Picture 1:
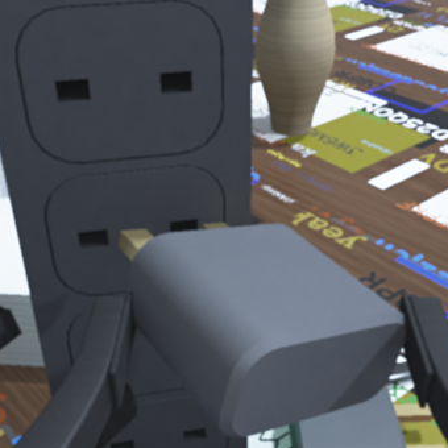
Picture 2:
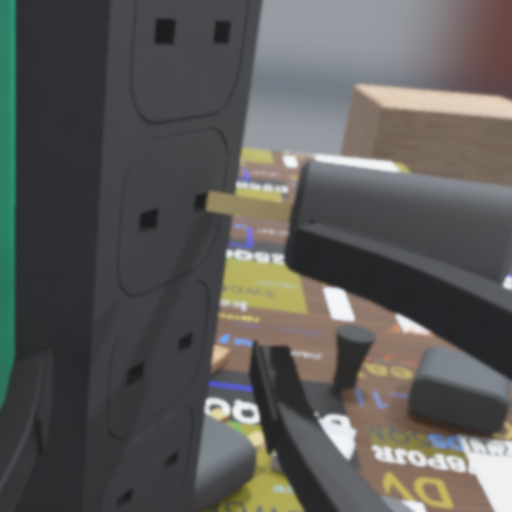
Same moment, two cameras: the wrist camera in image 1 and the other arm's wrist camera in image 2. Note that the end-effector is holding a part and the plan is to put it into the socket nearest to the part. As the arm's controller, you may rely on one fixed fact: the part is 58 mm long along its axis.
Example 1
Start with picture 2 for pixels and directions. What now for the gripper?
Swing the part's tail end 5.0 degrees toward the bottom of the picture and 19.9 degrees to the near side, pivoting on its leading end. Twist it 14.4 degrees counterclockwise, as seen from its tail end. Shift the part 4.3 mm toward the bottom of the picture and 6.5 mm to the near side. Then guide it straight in.
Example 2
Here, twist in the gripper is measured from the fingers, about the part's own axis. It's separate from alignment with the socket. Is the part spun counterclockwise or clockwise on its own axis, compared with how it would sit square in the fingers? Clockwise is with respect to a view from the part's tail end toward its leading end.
Clockwise
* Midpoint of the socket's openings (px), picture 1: (139, 233)
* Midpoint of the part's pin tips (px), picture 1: (172, 233)
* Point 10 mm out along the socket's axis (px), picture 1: (143, 255)
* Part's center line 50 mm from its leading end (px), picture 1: (299, 353)
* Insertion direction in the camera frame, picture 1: [-0.22, -0.56, 0.80]
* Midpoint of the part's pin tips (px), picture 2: (213, 200)
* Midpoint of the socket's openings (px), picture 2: (176, 211)
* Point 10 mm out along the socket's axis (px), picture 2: (215, 221)
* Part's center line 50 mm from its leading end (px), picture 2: (447, 238)
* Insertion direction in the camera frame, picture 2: [-0.80, -0.30, 0.51]
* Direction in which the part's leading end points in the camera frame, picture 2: [-0.96, -0.19, 0.21]
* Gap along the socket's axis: 4.9 mm
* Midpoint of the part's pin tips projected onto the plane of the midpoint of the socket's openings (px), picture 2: (195, 196)
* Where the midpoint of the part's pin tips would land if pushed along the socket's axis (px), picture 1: (169, 222)
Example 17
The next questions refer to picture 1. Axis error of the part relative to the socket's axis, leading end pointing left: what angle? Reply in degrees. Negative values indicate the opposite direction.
+20.1
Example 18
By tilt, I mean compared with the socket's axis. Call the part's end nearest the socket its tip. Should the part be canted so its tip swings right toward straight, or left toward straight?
Right
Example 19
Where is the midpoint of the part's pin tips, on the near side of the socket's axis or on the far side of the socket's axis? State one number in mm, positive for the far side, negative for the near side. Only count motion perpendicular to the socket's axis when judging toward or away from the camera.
-1.1
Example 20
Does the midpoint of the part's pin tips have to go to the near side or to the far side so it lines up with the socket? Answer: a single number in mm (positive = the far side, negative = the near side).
+1.1
